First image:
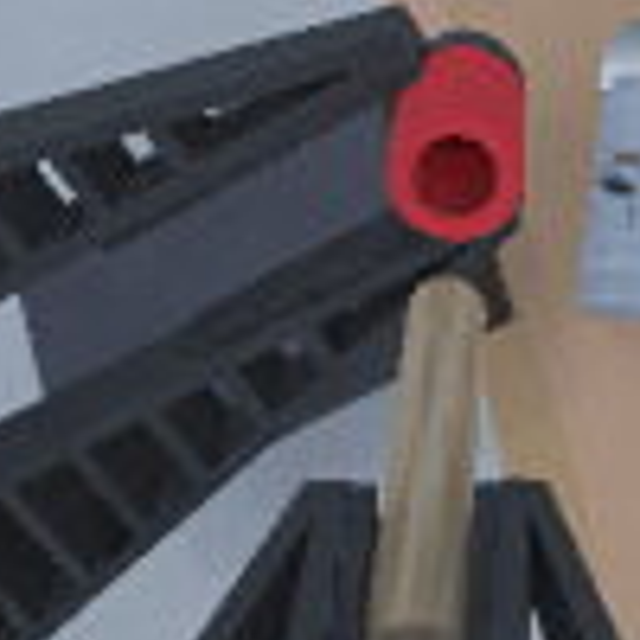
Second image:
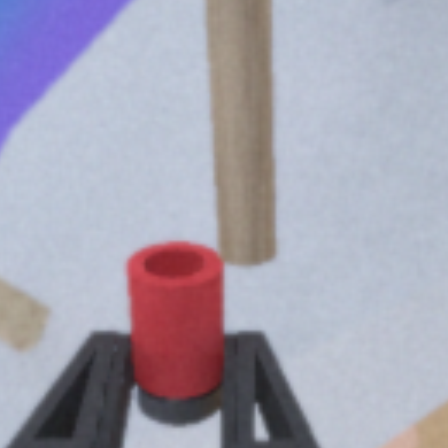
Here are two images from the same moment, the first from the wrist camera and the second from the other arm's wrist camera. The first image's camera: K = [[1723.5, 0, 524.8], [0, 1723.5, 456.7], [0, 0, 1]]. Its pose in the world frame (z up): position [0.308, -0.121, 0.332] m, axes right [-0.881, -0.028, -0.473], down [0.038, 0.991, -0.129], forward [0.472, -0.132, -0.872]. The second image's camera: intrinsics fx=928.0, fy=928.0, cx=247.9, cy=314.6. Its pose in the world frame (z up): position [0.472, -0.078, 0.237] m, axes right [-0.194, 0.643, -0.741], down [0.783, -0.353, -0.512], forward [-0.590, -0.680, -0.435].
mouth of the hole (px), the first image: [455, 177]
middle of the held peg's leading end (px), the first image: [446, 312]
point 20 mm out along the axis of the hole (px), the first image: [445, 271]
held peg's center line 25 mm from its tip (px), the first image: [435, 439]
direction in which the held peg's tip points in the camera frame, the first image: [0.00, -0.51, 0.86]
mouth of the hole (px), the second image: [174, 263]
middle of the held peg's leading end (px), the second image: [247, 253]
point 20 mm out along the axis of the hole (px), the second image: [168, 124]
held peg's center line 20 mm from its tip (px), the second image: [241, 101]
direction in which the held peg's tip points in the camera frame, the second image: [0.03, 0.87, 0.49]
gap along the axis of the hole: 5.1 mm
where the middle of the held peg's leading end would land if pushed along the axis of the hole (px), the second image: [247, 287]
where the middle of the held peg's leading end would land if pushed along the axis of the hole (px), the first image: [449, 288]
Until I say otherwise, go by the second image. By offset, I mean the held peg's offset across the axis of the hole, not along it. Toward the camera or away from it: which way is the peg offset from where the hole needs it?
Toward
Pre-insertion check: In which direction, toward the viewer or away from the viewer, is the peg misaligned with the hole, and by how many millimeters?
Toward the viewer, 7.4 mm
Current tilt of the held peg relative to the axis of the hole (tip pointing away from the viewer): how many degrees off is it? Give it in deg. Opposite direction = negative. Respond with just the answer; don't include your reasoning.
-1.8
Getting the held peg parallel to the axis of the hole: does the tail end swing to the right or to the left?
right
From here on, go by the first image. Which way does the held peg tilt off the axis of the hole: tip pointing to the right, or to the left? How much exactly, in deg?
0.2 deg left
